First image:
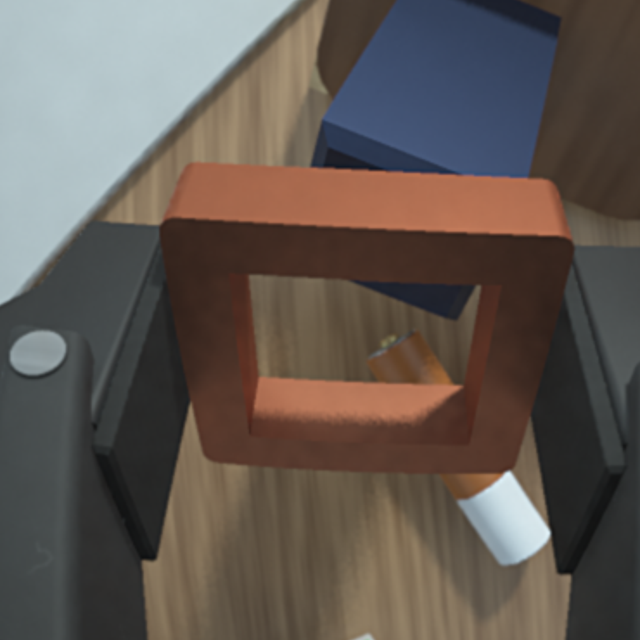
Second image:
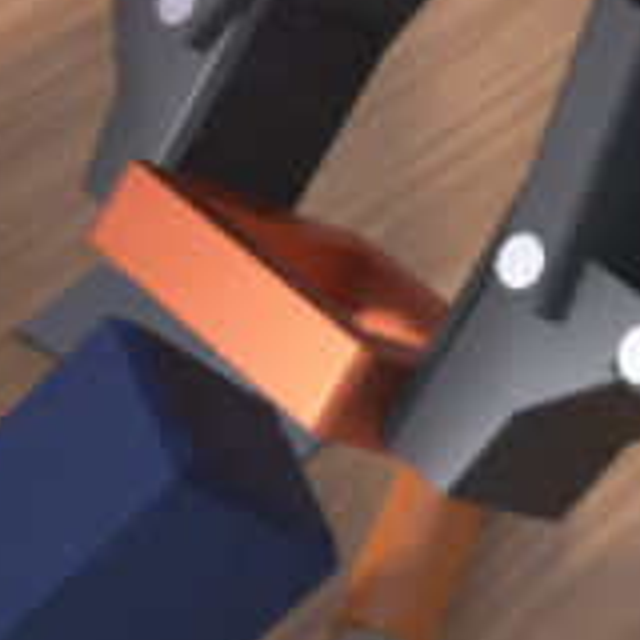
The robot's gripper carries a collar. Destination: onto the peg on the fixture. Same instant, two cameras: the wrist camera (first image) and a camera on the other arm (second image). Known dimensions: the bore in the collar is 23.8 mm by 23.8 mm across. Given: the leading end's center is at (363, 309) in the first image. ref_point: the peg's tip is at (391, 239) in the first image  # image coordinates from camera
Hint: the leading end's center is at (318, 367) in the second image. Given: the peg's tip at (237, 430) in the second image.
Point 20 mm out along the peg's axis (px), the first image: (334, 381)
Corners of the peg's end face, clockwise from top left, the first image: (328, 146), (499, 214), (445, 318), (298, 260)
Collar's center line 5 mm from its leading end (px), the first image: (362, 344)
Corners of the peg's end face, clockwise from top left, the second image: (139, 322), (273, 404), (335, 537), (198, 458)
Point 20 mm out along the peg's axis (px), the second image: (389, 288)
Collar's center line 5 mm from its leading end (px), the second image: (345, 322)
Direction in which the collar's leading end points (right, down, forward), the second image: [-0.51, 0.83, 0.23]
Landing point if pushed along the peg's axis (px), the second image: (246, 435)
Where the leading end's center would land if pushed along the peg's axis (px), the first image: (388, 247)
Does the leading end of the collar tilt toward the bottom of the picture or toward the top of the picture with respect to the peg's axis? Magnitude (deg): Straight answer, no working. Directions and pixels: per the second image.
16° down
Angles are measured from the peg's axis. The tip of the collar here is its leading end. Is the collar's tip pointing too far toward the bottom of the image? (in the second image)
Yes
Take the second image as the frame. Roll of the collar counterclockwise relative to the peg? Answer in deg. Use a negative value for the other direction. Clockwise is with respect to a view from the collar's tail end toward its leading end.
12
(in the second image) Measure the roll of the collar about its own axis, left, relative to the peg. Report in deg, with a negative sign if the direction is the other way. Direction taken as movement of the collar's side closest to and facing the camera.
-12
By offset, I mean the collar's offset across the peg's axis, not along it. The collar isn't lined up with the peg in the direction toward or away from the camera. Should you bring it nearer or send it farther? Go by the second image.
Nearer
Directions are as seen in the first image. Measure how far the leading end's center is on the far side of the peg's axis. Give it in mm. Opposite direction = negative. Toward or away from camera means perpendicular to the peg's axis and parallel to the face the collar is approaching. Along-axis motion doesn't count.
1
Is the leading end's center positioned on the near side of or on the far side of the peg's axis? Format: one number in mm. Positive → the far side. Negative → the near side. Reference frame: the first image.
1
